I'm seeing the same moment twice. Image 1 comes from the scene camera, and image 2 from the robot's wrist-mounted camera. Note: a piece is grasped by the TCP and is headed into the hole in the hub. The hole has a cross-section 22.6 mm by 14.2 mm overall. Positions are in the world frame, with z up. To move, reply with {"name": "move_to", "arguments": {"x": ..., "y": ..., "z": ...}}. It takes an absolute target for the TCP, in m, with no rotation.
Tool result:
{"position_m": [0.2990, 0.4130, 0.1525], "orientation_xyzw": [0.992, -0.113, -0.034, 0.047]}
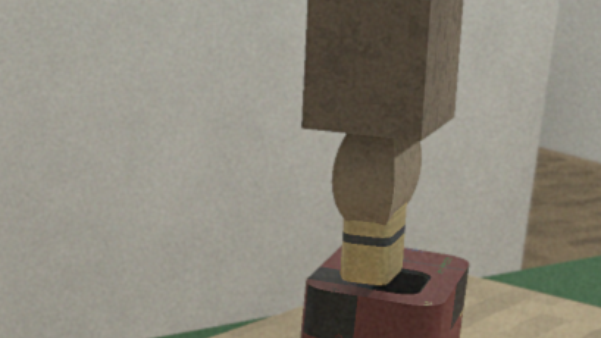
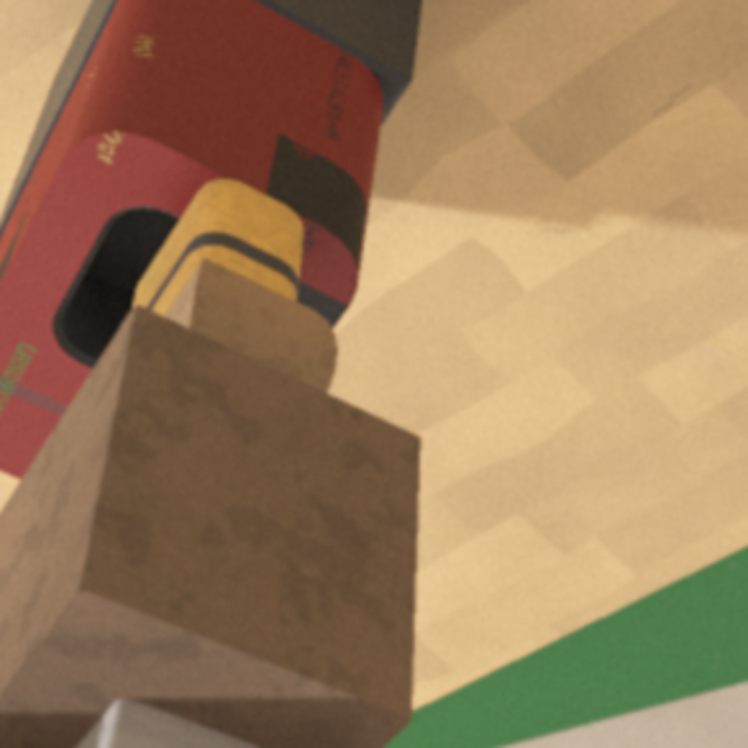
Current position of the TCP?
[0.2990, 0.4130, 0.1525]
